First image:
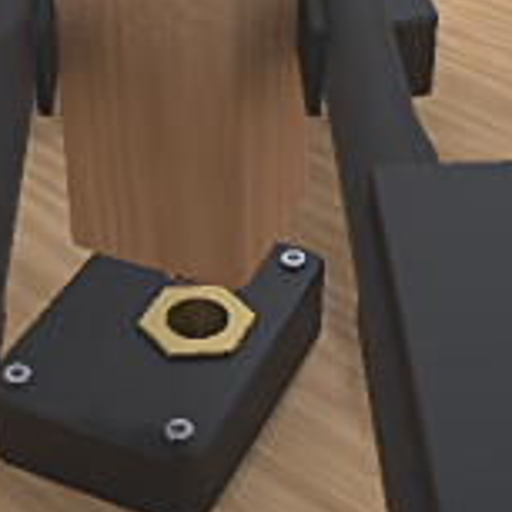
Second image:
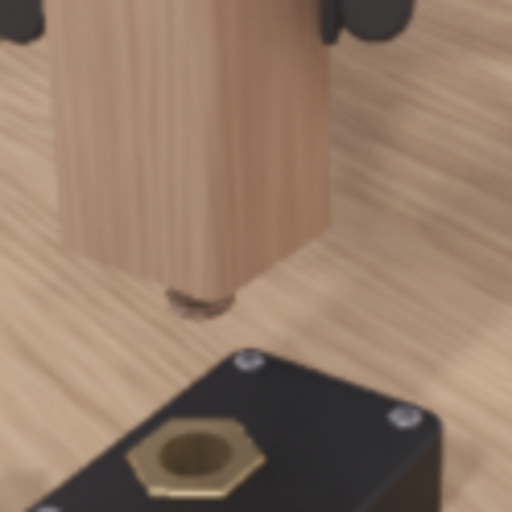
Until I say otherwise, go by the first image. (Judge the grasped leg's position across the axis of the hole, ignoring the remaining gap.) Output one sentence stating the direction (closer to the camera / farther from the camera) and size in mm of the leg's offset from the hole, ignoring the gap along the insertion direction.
The leg is 10 mm closer to the camera.
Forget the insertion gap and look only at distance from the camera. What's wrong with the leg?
Too close to the camera.
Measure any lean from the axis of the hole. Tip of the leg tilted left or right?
Right
